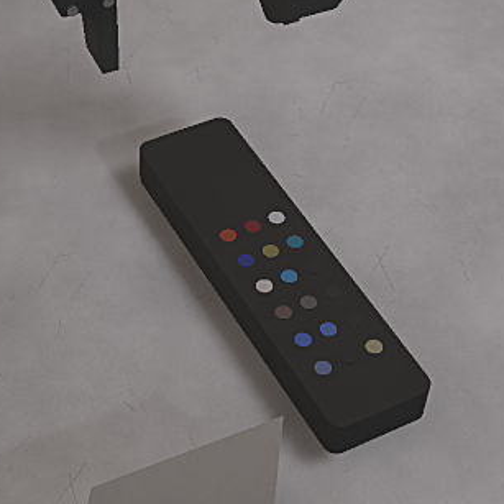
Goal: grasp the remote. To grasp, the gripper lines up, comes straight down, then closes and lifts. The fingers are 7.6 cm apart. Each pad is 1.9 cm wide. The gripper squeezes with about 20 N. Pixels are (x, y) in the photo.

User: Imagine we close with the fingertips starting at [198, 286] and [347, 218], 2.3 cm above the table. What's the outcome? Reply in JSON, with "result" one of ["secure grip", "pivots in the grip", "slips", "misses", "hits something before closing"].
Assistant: {"result": "misses"}
